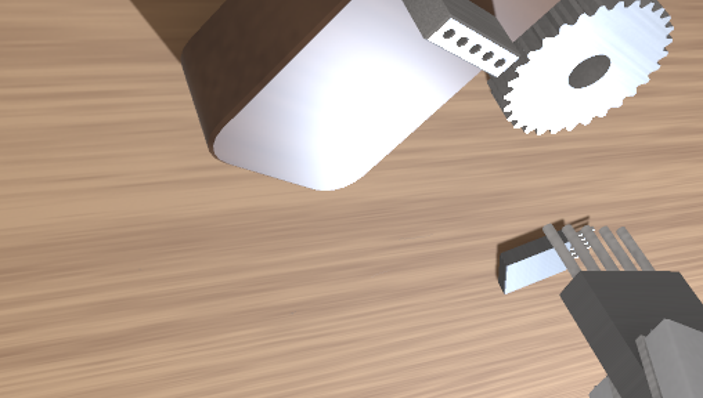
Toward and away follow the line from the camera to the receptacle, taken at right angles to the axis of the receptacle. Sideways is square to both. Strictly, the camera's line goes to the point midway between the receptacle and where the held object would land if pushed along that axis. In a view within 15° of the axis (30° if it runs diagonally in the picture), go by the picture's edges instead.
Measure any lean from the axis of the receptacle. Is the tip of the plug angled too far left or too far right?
Too far left

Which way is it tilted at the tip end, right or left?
left

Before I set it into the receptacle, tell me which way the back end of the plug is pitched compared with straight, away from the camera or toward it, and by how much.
Toward the camera by 3°

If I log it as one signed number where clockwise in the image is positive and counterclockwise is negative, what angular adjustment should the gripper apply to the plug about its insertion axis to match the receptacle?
16°

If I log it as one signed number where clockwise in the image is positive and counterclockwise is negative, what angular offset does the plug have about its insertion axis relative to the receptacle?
-16°

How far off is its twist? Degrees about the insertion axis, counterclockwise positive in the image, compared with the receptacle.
+16
